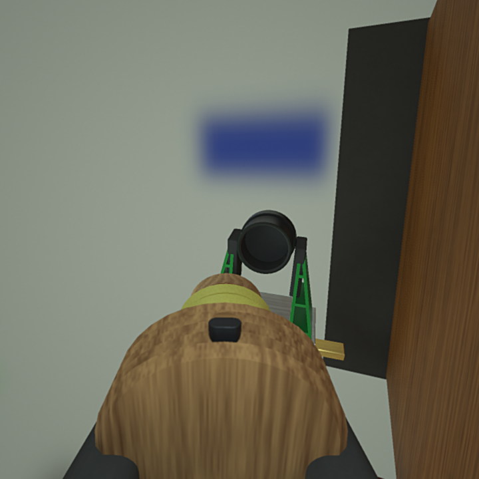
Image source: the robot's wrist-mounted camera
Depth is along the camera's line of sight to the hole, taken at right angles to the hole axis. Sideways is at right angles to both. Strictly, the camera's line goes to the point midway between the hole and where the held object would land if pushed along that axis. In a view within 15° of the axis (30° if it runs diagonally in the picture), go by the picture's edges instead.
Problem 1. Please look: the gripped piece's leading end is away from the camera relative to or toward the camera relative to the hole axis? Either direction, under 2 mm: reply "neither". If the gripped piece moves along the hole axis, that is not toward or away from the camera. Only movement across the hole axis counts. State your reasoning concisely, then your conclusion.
Tip at x=226, y=304, hole at x=263, y=248
Gap along the axis ≈ 71.6 mm
Pushed straight in, it lands at x=256, y=243
Its miss has a component of 1.6 px toward the camera
Scale that way ≈ 1.57 px/mm
Offset = 1.6 / 1.57 = 1.0 mm
Answer: neither

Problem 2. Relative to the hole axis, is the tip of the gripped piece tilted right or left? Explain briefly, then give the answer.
Tip at x=226, y=304
50 mm back along its center line: x=223, y=416
If it were straight, that would be at x=173, y=409
The difference has a component of 48.2 px right
At about 4.23 px/mm, that's 48.2 / 4.23 = 11.4 mm
Its rear end leans asin(11.4 / 50) = 13° that way, so its tip points left
Answer: left
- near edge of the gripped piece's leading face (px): x=238, y=275
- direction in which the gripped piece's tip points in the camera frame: [-0.02, -0.33, 0.94]
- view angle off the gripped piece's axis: 31 degrees
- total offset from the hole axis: 5.2 mm
